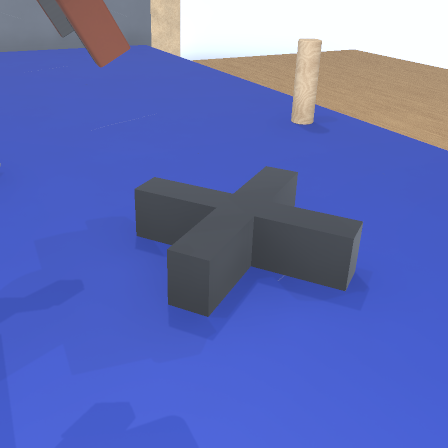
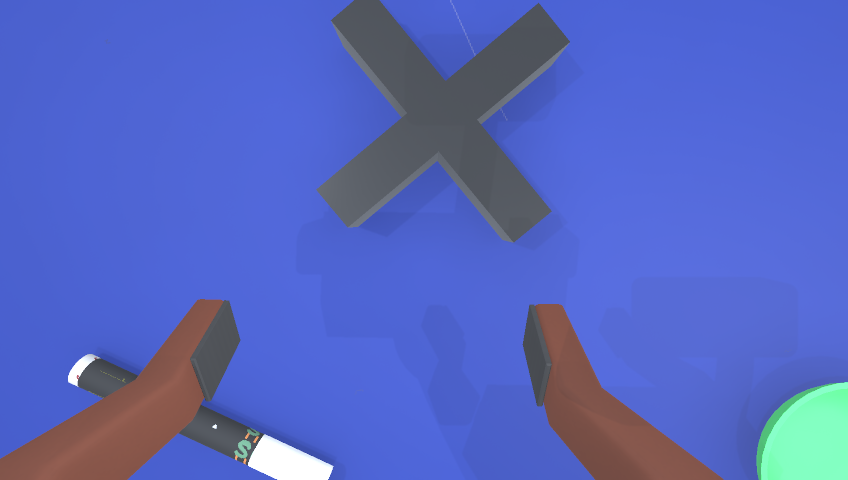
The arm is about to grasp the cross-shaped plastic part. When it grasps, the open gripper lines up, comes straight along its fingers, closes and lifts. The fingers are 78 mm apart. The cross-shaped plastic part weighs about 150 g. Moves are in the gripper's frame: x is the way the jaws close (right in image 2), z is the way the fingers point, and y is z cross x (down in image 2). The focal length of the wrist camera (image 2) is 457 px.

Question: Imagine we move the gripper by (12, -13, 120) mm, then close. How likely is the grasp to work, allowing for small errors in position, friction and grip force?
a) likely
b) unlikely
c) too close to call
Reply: a

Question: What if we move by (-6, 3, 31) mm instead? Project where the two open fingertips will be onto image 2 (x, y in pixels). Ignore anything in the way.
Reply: (252, 263) and (487, 266)

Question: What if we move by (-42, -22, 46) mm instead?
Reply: (143, 174) and (380, 177)
